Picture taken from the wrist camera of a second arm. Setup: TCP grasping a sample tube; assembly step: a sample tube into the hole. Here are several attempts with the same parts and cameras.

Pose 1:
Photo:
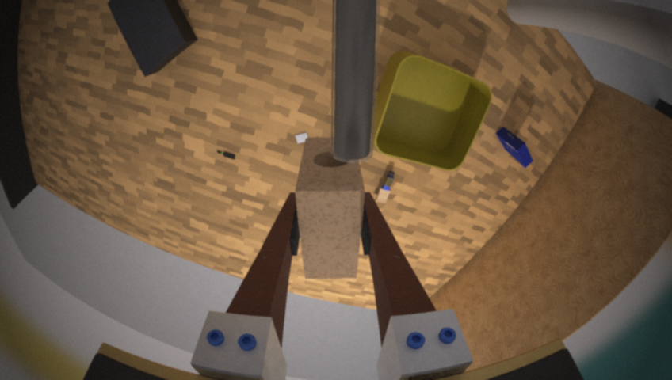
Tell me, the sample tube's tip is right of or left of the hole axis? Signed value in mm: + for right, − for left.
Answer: +9
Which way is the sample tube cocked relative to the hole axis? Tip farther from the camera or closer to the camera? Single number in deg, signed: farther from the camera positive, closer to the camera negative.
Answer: -5
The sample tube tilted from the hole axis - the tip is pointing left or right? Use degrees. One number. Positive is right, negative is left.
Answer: 0
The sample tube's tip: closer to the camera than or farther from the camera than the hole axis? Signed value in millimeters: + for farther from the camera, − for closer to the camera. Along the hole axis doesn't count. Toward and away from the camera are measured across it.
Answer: -23

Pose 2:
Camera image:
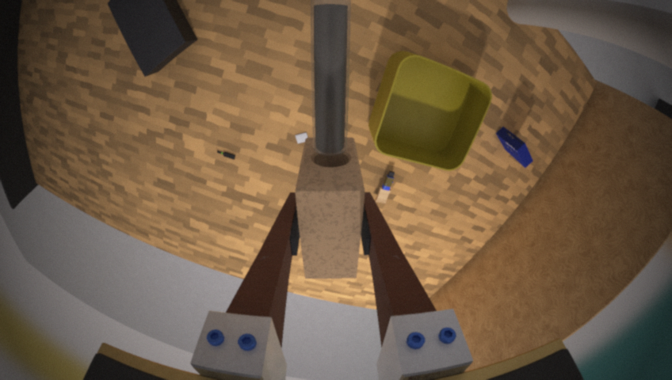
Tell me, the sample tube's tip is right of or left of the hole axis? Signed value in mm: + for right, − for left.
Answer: -1
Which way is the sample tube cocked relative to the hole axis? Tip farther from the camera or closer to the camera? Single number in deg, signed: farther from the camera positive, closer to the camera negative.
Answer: 0
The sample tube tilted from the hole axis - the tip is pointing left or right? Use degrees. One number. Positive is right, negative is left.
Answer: 0
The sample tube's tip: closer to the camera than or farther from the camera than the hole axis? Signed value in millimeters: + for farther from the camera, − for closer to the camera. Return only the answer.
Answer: 0

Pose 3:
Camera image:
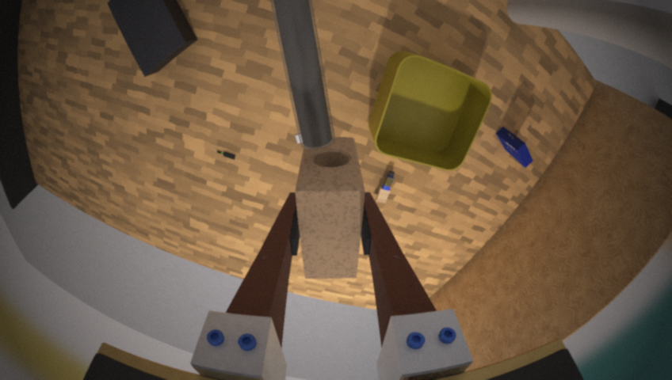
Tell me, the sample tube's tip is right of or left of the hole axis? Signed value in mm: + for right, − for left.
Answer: -6
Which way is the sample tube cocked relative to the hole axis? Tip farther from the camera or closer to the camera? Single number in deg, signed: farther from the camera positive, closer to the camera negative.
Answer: -1
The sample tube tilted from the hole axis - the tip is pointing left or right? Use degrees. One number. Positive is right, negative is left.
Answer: +9
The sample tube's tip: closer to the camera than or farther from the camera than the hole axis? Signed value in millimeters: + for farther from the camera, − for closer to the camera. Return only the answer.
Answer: -3

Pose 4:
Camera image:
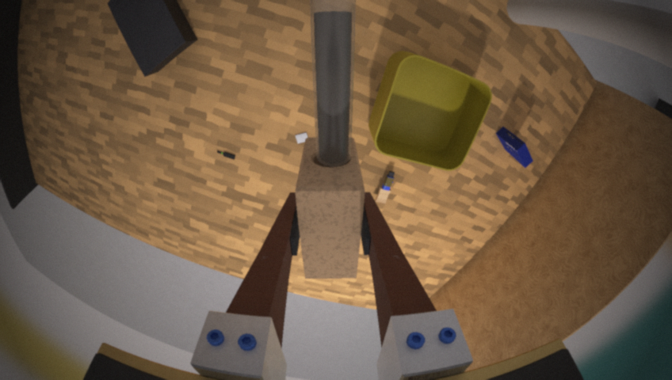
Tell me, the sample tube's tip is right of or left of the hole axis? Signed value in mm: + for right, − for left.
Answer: +1
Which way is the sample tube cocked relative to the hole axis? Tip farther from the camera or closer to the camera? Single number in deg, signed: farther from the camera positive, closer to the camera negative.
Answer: +9
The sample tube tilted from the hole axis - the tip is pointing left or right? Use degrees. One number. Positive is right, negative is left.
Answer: +1
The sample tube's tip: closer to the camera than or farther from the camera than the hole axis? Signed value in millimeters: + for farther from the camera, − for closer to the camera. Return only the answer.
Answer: -3

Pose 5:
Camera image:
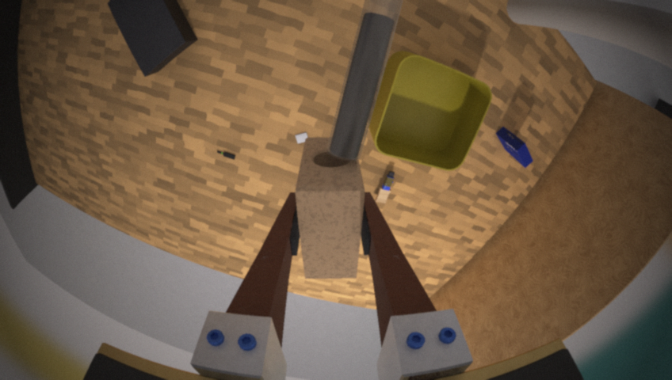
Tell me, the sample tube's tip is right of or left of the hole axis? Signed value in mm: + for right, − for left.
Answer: +5
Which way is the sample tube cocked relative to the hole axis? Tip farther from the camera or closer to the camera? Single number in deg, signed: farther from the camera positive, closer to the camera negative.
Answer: -10
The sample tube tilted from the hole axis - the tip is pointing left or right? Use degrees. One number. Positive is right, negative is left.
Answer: -13
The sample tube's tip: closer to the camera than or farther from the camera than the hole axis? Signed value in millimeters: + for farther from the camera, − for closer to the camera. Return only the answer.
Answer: -4

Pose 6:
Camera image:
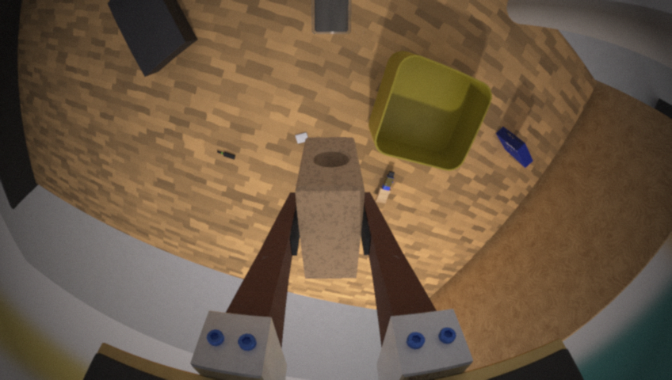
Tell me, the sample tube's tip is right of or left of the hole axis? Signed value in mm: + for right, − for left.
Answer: 0
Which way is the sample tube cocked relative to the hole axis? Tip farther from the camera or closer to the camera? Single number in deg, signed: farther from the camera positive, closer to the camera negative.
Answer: 0
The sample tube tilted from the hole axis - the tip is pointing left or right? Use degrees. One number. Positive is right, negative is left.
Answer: 0
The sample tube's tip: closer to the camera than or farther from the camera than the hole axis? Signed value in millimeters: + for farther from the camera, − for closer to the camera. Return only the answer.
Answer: 0

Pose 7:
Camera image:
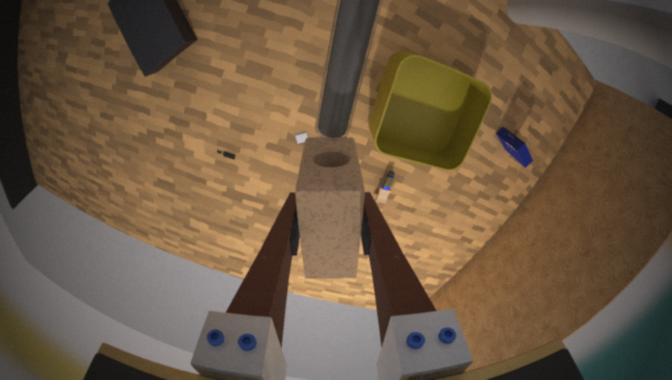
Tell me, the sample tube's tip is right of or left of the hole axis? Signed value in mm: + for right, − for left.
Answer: 0
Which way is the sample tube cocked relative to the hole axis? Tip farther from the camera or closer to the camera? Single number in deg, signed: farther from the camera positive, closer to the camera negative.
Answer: +14
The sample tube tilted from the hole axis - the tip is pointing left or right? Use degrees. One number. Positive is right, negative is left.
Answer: -9
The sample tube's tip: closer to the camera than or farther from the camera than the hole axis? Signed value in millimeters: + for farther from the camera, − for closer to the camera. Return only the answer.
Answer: +2
